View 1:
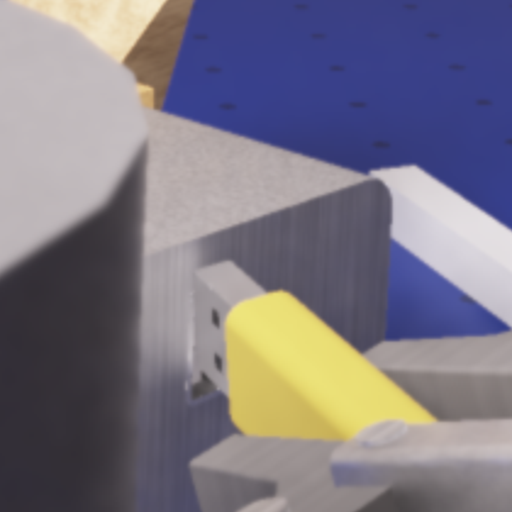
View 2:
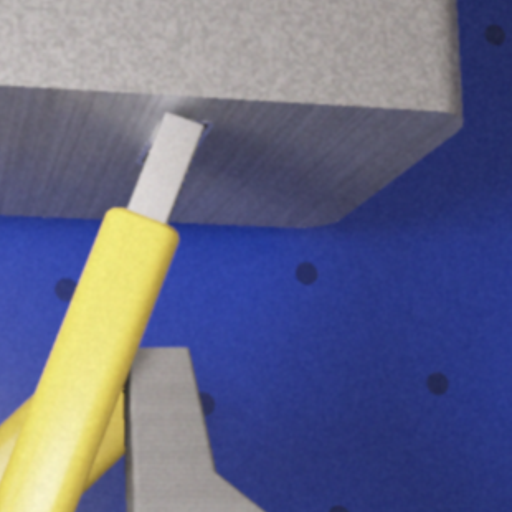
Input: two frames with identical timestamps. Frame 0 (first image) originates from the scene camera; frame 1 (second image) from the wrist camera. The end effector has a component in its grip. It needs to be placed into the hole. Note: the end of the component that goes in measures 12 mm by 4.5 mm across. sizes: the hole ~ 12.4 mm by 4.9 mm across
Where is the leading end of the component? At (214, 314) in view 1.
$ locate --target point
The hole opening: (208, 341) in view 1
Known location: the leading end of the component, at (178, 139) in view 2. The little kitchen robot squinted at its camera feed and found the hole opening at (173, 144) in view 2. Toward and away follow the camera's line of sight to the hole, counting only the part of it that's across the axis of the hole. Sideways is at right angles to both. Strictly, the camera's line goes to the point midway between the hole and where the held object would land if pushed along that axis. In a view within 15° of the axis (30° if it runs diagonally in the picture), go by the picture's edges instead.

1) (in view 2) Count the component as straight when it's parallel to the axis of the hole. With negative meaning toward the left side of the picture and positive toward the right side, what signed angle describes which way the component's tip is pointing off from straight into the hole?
+21°
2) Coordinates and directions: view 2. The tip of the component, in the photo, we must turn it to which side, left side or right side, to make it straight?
left
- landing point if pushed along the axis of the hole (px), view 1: (208, 311)
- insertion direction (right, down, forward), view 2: [0.00, -0.99, 0.13]
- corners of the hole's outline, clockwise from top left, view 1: (195, 293), (227, 281), (222, 387), (190, 401)
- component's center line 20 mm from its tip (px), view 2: (115, 302)
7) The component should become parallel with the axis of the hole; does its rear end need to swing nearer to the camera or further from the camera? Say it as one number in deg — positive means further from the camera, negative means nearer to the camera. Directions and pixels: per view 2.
3
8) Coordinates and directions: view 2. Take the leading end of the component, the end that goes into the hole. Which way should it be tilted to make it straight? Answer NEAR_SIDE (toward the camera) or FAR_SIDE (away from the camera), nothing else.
NEAR_SIDE
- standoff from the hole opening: 0.9 mm
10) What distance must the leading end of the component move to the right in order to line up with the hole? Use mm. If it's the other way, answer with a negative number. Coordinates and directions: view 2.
-0.6
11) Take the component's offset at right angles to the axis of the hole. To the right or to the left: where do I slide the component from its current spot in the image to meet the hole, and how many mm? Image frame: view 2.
To the left, 0.6 mm
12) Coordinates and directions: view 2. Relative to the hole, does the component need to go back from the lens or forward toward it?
Back from the lens, 3.5 mm.
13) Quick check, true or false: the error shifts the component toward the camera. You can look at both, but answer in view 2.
True
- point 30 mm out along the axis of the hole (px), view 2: (177, 401)
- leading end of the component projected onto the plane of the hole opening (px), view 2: (178, 131)
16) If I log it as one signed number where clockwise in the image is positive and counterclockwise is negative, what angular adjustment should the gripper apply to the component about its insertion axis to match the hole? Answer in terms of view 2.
8°
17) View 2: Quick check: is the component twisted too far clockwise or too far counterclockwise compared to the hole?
counterclockwise
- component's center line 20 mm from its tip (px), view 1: (295, 389)
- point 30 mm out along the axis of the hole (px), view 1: (419, 422)
